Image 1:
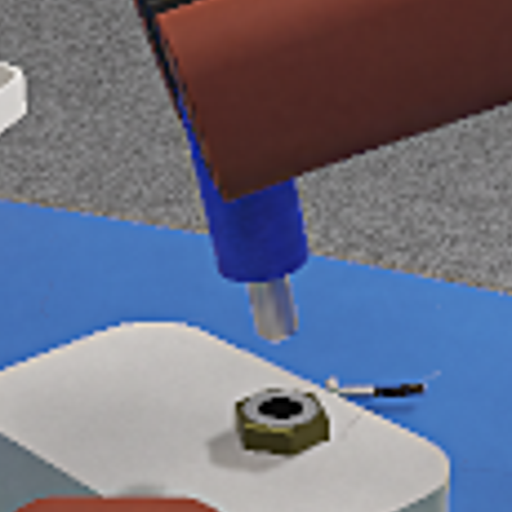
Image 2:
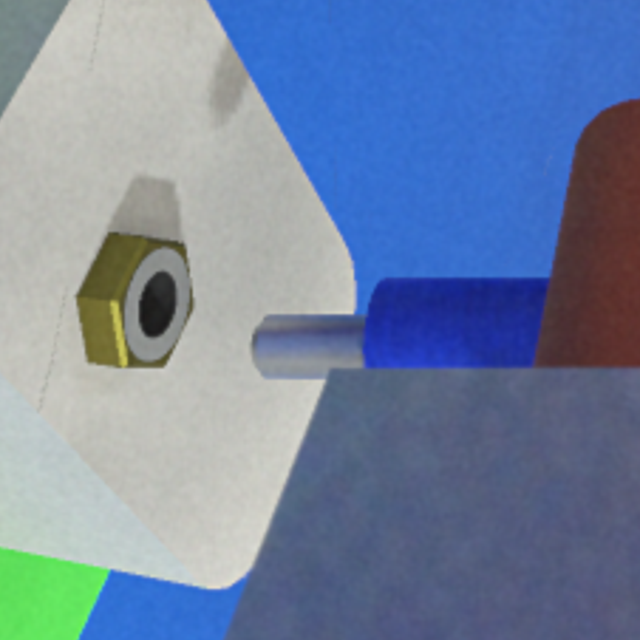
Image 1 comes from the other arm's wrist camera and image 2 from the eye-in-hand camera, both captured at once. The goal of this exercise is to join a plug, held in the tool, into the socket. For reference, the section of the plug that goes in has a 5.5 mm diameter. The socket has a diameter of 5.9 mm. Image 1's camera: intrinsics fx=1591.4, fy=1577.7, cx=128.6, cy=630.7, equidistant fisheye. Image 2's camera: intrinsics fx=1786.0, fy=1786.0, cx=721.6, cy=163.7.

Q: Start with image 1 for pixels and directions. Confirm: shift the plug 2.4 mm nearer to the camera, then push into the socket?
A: No. Swing the plug's tail end 9.3° to the right and 5.6° further from the camera, pivoting on its tip. Then make that move, and push it straight in.
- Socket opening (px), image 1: [280, 408]
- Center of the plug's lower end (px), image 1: [278, 333]
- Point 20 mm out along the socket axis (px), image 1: [279, 267]
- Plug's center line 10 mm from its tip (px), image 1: [264, 266]
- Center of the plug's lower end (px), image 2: [259, 346]
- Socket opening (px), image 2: [157, 304]
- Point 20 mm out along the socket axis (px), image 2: [369, 337]
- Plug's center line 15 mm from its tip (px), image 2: [431, 347]
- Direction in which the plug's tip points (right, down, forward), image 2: [-0.99, 0.01, 0.12]
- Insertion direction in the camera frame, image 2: [-0.96, -0.11, 0.26]
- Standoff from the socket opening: 9.7 mm
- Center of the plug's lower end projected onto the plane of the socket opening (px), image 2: [159, 331]
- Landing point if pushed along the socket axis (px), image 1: [279, 399]
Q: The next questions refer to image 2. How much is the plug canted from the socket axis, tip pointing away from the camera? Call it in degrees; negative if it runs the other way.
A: -6.8
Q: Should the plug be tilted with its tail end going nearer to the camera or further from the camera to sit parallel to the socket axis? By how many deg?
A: Nearer, 6.8°
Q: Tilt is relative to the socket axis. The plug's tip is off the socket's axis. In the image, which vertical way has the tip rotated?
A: Down
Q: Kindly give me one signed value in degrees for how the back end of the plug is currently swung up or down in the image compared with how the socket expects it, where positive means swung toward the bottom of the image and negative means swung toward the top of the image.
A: -8.4°
